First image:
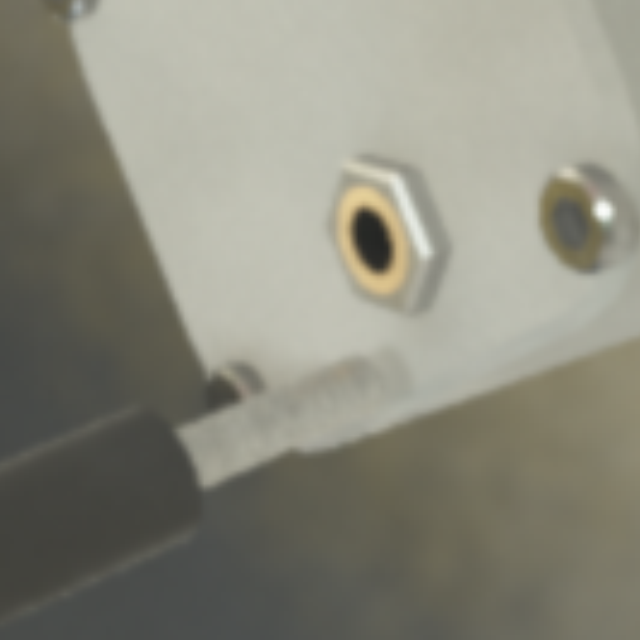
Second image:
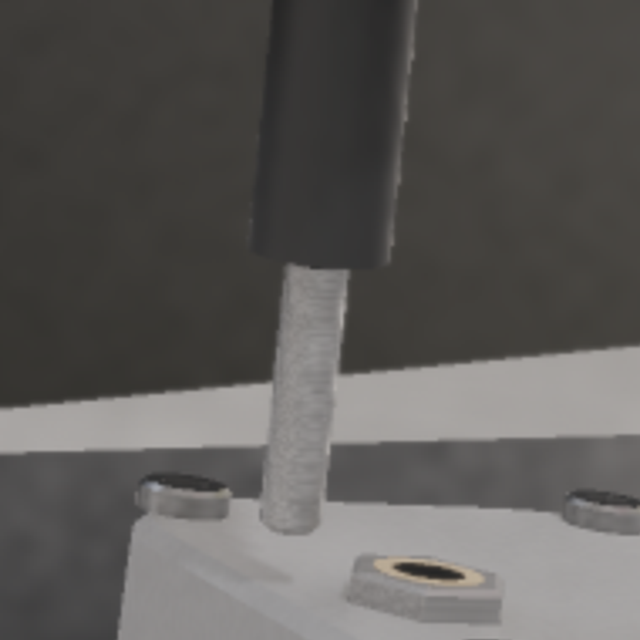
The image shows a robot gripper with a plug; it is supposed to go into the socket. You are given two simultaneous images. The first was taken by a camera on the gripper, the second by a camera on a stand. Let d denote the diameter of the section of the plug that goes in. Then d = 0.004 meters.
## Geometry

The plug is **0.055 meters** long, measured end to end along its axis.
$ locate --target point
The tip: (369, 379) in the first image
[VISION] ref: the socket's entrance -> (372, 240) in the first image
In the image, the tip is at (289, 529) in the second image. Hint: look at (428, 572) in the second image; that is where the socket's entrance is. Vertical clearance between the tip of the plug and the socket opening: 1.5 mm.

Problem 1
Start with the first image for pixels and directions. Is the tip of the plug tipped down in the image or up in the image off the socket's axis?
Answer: up
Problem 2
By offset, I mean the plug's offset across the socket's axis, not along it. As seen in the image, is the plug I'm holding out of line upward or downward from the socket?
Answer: downward
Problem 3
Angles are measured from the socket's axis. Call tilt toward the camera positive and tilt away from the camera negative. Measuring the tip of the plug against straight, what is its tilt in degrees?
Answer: -3.6°
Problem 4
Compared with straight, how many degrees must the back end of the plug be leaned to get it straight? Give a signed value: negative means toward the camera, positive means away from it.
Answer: +3.6°
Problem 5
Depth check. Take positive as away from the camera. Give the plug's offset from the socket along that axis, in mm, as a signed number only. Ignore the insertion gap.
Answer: +3.2
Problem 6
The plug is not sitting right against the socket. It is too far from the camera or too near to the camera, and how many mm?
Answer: Too far from the camera, by 3.2 mm.
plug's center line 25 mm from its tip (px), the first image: (69, 513)
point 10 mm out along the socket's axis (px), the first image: (246, 281)
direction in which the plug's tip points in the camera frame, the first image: [0.83, -0.35, 0.44]
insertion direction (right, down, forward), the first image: [0.87, -0.30, 0.39]
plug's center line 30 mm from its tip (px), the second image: (338, 66)
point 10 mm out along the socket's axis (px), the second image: (450, 418)
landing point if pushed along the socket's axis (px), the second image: (286, 553)
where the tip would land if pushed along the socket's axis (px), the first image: (388, 372)
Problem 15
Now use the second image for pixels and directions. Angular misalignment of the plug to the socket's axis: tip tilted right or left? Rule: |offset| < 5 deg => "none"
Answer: none
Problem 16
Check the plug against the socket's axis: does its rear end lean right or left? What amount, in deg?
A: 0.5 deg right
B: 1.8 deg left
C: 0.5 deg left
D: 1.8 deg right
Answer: B
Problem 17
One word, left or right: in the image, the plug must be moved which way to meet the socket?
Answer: right
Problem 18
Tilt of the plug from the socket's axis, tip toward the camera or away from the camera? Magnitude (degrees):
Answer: away, 4.7 deg
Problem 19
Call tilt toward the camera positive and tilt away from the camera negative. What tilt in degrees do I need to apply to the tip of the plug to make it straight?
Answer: +4.7°
